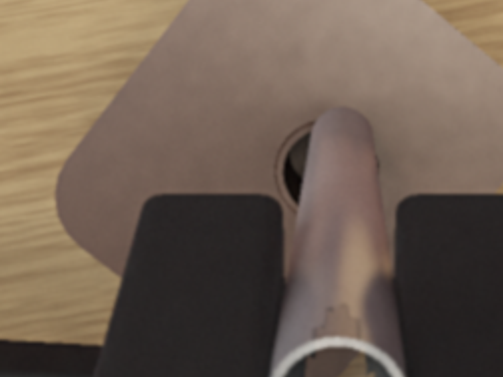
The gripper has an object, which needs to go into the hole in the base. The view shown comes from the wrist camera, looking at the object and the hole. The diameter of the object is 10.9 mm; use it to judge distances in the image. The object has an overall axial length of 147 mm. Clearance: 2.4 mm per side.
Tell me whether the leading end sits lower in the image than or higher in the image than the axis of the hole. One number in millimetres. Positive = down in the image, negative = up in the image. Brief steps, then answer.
Leading end at [342, 138], hole at [326, 172]
Gap along the axis ≈ 2.9 mm
Pushed straight in, it lands at [342, 135]
Its miss has a component of 37.0 px up in the image
Scale that way ≈ 5.6 px/mm
Offset = 37.0 / 5.6 = 6.6 mm
Final answer: -6.6

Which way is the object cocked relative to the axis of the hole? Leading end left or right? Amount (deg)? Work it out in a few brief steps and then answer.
Leading end at [342, 138]
50 mm back along its center line: [341, 187]
If it were straight, that would be at [342, 187]
The difference has a component of 0.9 px left
At about 7.08 px/mm, that's 0.9 / 7.08 = 0.1 mm
Its rear end leans asin(0.1 / 50) = 0° that way
Final answer: 0°

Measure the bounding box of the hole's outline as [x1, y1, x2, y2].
[282, 128, 370, 216]

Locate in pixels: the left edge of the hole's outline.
[282, 172]

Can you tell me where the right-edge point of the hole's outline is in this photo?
[370, 172]

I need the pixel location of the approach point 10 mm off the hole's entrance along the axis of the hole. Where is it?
[326, 182]

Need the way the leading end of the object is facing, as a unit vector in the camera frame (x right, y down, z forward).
[0.00, -0.25, 0.97]

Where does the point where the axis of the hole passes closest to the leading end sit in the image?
[326, 175]
